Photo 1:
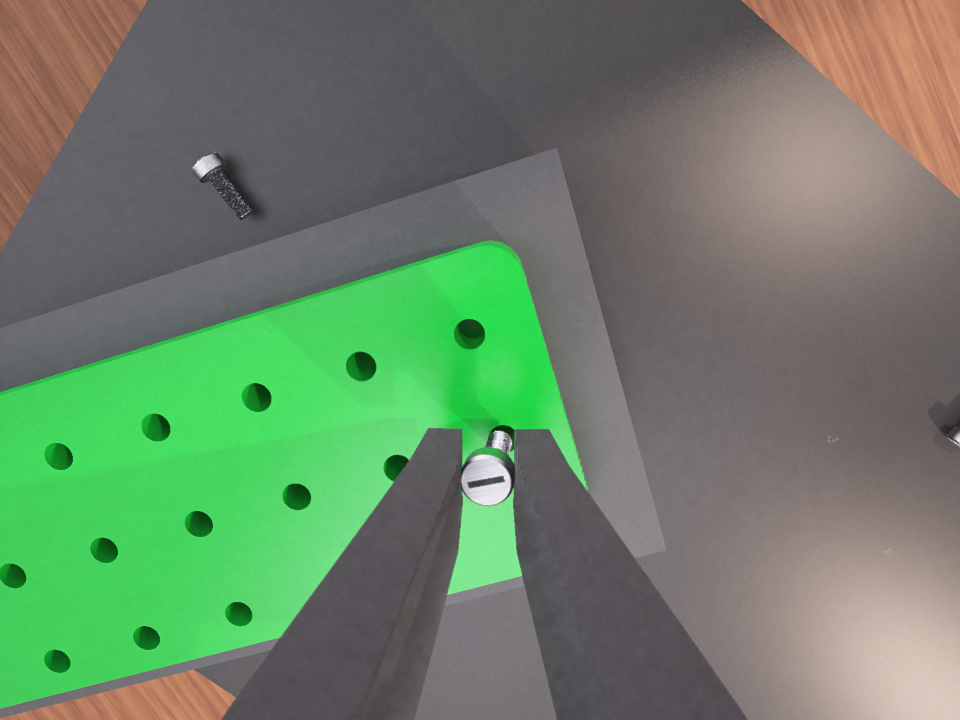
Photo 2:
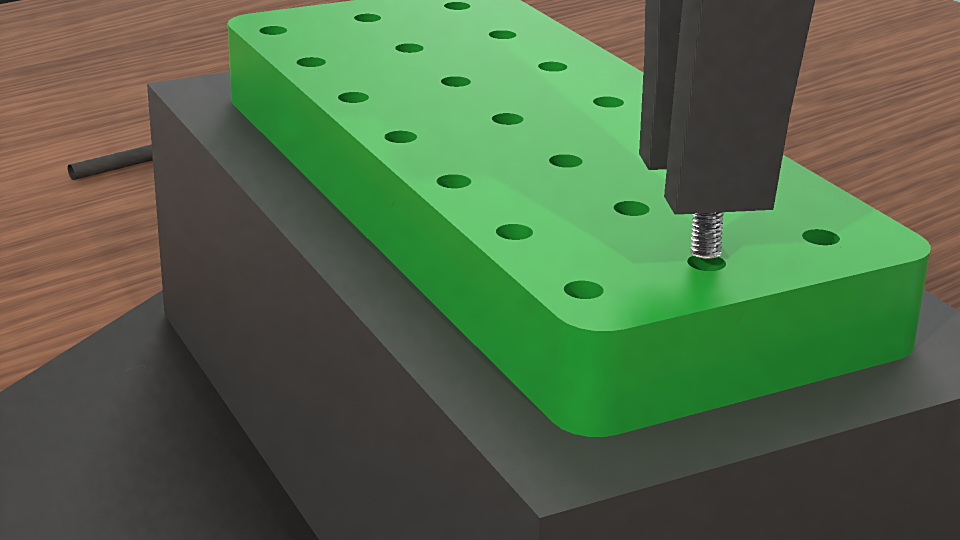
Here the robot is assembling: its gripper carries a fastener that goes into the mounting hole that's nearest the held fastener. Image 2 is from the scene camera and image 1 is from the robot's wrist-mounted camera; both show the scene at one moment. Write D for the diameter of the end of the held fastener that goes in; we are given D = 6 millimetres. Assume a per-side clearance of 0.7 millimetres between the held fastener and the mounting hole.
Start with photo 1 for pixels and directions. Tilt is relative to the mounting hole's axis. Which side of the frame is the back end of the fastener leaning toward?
Left
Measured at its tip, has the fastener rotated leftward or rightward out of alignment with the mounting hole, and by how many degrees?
Rightward, 6°
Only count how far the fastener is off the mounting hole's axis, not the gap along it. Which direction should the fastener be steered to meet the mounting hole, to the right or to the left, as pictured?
It should be steered to the right.
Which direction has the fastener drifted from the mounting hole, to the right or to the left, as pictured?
It has drifted to the left.
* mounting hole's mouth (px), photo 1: (503, 439)
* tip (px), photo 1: (499, 441)
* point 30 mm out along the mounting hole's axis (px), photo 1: (500, 493)
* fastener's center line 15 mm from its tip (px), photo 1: (491, 466)
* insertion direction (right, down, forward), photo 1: [0.04, -0.23, 0.97]
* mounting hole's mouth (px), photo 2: (706, 262)
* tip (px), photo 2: (705, 253)
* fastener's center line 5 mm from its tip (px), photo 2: (707, 229)
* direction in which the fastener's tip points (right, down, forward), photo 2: [-0.01, 0.93, 0.36]
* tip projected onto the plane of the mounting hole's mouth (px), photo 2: (704, 260)
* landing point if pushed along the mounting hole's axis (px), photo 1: (500, 439)
